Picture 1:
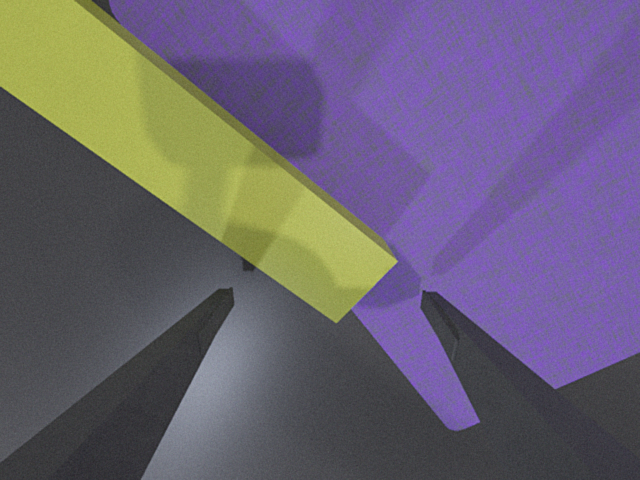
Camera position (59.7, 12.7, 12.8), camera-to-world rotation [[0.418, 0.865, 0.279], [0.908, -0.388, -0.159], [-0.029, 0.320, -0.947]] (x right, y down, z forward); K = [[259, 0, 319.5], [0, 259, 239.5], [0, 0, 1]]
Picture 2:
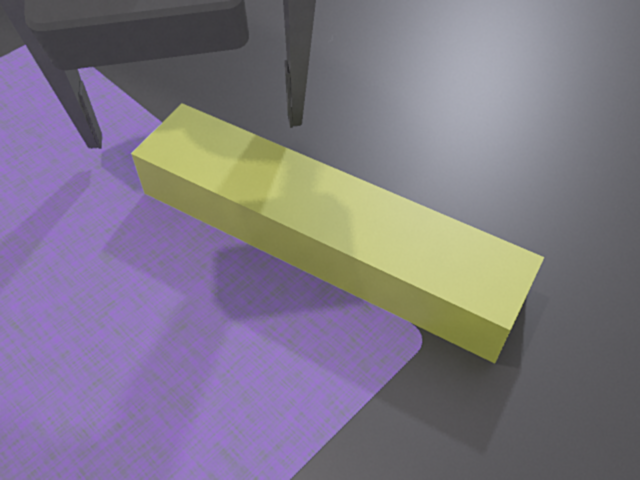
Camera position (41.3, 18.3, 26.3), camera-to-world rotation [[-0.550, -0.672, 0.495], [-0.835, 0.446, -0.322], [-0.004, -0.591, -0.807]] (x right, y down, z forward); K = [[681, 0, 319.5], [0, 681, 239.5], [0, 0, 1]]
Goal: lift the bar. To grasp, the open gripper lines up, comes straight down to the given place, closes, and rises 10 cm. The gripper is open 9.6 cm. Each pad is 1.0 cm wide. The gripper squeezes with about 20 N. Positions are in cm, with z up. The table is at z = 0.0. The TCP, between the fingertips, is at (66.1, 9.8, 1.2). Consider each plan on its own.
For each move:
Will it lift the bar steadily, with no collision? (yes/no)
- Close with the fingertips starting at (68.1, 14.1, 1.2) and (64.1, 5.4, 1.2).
no
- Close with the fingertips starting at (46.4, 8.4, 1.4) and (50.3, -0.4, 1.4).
yes
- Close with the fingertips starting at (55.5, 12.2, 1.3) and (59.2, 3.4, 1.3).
yes
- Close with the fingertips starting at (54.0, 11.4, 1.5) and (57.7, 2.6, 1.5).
yes
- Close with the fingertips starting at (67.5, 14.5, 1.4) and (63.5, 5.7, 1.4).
no
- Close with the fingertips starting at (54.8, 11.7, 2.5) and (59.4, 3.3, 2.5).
yes
